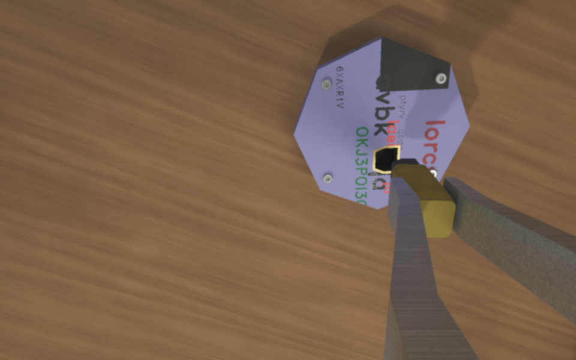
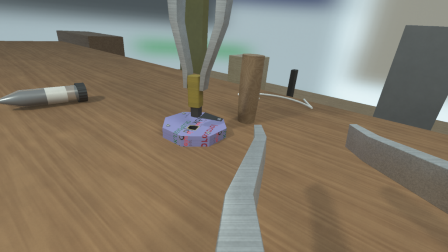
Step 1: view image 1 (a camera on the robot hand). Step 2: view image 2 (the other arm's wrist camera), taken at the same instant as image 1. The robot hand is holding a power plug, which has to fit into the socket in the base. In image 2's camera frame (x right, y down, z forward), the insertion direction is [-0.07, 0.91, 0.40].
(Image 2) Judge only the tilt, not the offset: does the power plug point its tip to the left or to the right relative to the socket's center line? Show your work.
Tip at (196,115)
50 mm back along its center line: (195,76)
If it were straight, that would be at (197,76)
The difference has a component of 2.0 px to the left
At about 0.86 px/mm, that's 2.0 / 0.86 = 2.3 mm
Its tail end leans asin(2.3 / 50) = 3° that way, so its tip points to the right
Final answer: right

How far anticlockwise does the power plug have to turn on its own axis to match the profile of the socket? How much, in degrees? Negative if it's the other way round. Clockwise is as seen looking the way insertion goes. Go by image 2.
3

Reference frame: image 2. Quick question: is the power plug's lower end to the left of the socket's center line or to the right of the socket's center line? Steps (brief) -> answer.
Tip at (196,115), socket at (192,127)
Gap along the axis ≈ 16.8 mm
Pushed straight in, it lands at (195,127)
Its miss has a component of 3.0 px to the right
Scale that way ≈ 0.78 px/mm
Offset = 3.0 / 0.78 = 3.8 mm
Final answer: right
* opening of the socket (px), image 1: (386,159)
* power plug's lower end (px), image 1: (402,170)
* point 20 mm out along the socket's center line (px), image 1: (395,173)
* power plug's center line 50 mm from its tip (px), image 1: (432,218)
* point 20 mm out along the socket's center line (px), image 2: (193,113)
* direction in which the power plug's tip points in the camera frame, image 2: [-0.02, 0.92, 0.39]
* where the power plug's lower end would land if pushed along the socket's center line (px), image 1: (393,159)
